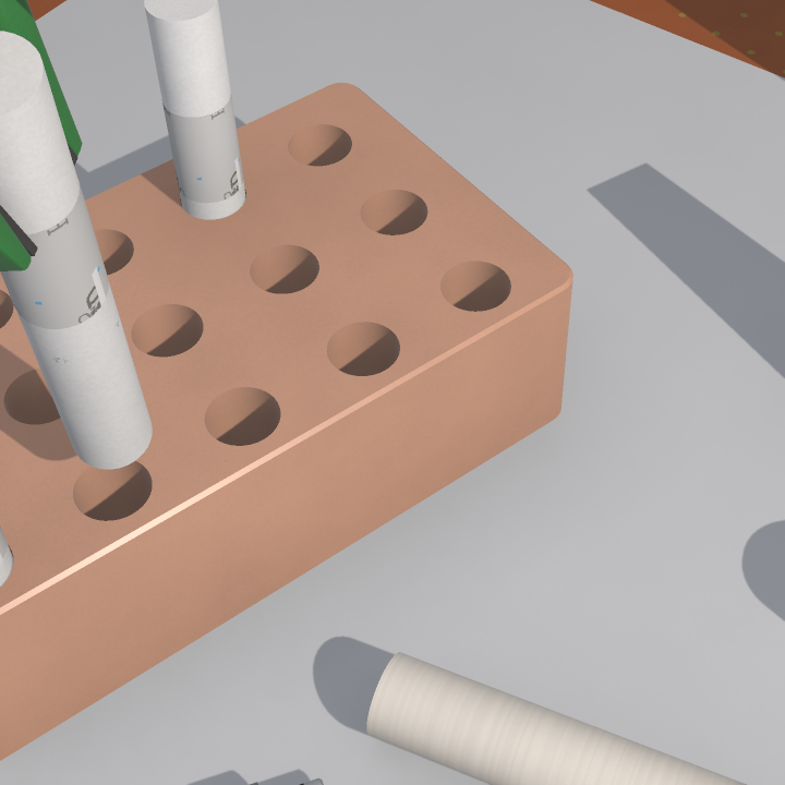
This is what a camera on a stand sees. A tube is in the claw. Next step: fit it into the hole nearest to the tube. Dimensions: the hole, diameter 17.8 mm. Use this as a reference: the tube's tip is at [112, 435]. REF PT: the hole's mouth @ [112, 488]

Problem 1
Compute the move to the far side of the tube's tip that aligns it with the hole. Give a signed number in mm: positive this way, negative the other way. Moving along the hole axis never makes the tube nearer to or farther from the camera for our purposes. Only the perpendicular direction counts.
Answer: 2.1
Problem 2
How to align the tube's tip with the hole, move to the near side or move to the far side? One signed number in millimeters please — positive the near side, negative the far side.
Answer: -2.1
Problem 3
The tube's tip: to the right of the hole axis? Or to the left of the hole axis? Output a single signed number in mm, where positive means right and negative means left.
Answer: 3.2
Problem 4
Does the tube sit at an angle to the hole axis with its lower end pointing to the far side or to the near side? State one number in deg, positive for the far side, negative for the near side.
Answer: 10.7
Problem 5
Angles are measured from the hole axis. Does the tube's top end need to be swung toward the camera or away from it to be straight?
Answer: The top end needs to be swung away from the camera.
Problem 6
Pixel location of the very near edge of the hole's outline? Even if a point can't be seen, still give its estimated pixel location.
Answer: [121, 518]
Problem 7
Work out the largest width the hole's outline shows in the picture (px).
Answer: 80 px
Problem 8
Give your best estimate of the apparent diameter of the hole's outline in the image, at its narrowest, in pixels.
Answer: 61 px
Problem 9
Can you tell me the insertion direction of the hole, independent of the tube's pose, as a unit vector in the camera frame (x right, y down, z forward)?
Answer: [0.03, 0.65, 0.76]
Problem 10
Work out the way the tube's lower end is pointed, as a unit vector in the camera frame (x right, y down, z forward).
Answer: [0.00, 0.50, 0.87]
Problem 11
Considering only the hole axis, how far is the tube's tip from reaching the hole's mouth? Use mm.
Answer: 20.1 mm
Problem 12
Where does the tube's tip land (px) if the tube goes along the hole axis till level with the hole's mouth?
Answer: [128, 491]
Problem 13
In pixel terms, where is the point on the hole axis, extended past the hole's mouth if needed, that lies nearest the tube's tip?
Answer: [96, 432]
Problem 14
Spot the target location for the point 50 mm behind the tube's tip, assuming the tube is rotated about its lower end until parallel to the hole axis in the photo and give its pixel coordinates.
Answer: [65, 268]
